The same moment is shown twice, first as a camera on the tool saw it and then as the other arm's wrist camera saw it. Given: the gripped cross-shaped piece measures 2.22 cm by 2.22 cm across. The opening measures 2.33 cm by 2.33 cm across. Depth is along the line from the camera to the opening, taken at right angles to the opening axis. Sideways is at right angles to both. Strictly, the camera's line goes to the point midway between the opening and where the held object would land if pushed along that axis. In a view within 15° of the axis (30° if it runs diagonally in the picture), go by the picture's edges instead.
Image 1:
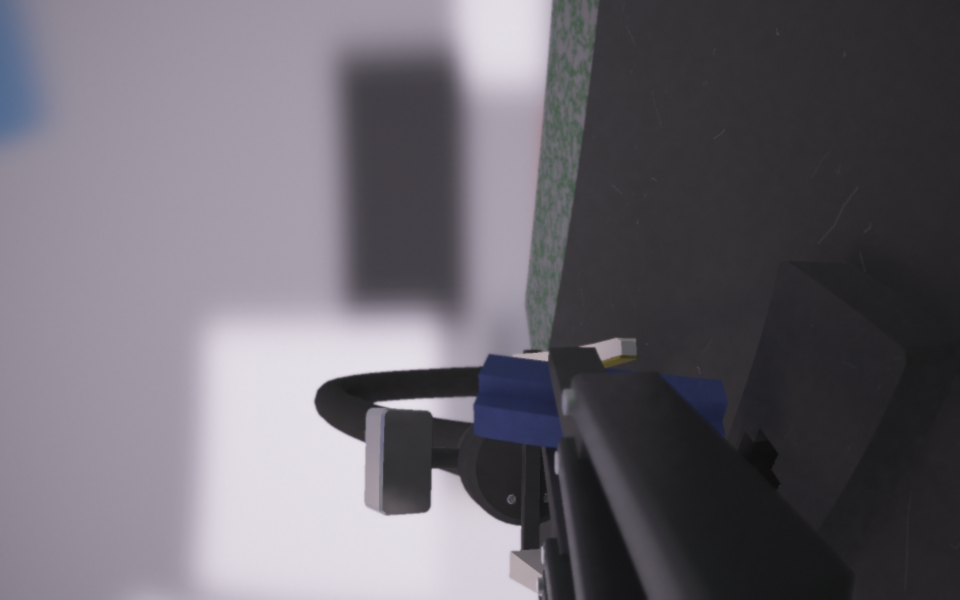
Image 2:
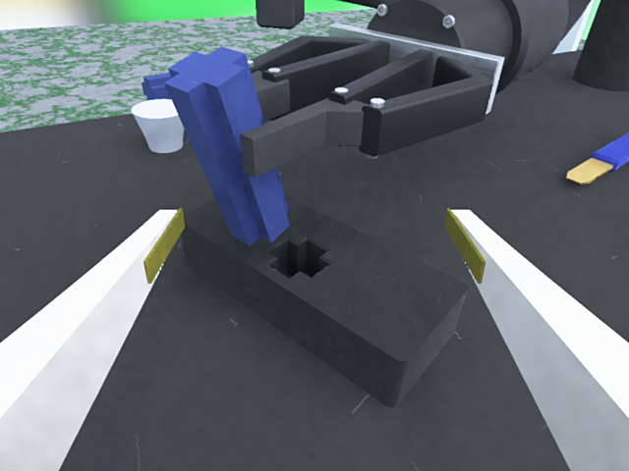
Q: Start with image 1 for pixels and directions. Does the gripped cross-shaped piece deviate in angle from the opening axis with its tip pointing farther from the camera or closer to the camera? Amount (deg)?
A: Closer, 12.8°
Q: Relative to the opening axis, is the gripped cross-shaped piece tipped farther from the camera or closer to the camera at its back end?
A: Farther
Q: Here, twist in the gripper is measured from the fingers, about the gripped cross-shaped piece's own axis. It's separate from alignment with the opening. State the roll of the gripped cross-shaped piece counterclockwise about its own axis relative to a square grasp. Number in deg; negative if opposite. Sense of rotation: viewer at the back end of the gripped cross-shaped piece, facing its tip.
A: -0.1
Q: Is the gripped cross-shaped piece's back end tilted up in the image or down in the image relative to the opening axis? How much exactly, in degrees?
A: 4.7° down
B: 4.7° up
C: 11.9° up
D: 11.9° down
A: C
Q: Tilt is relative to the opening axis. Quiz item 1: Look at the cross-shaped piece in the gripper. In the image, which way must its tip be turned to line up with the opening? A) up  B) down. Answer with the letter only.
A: A
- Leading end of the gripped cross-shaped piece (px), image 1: (714, 423)
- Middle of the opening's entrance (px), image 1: (753, 470)
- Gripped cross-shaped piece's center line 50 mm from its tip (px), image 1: (539, 403)
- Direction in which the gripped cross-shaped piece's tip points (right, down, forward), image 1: [0.96, 0.10, -0.24]
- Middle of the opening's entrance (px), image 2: (298, 256)
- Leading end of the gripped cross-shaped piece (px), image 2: (260, 222)
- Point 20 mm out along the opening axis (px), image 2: (299, 215)
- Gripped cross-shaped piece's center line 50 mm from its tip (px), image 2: (222, 115)
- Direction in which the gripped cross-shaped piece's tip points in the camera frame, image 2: [0.14, 0.65, 0.75]
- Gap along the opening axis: 14.3 mm
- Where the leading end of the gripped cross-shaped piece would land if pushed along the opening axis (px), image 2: (261, 250)
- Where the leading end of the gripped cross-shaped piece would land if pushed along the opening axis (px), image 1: (756, 418)
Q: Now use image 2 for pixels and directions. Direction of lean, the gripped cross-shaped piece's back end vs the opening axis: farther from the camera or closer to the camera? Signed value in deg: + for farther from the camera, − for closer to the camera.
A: -13.1
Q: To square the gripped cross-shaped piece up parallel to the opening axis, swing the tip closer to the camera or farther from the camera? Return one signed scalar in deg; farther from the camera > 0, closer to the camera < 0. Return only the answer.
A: -13.1
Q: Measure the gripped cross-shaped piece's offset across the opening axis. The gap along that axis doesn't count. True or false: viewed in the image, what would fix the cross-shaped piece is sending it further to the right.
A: True
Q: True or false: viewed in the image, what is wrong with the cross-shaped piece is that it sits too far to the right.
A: False
